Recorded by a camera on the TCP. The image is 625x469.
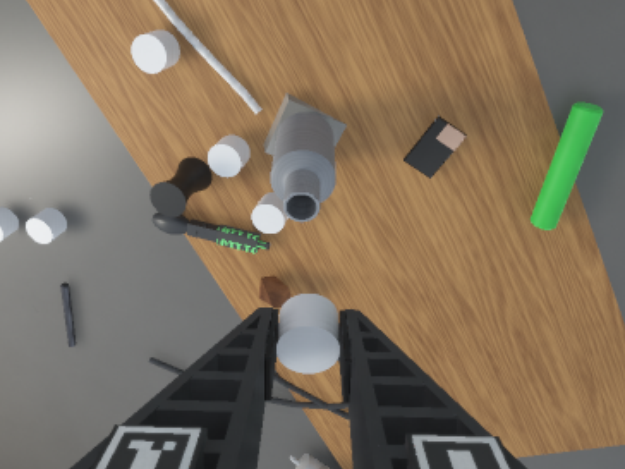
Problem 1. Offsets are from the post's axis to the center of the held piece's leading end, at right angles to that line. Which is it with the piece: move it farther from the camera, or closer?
Move it closer to the camera, 3.6 mm.
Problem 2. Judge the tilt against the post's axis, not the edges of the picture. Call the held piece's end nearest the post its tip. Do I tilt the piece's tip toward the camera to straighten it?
Yes.
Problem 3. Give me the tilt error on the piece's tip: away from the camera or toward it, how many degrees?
Away from the camera, 5.3°
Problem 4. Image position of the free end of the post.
(301, 207)
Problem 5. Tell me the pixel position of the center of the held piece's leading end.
(308, 316)
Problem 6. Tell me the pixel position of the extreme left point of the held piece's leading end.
(279, 315)
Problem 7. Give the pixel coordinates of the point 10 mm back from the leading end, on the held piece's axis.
(308, 336)
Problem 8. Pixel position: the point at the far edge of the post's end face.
(301, 222)
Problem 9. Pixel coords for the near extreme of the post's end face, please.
(302, 191)
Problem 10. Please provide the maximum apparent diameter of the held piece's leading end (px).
59
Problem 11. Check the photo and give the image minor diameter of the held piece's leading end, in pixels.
45
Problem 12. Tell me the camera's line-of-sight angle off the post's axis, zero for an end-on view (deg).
33.6
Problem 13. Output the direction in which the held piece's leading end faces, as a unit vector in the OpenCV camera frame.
[0.02, -0.48, 0.88]
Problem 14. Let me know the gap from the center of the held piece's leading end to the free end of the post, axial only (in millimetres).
61.2
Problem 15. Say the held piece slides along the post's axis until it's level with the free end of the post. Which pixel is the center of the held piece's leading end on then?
(311, 214)
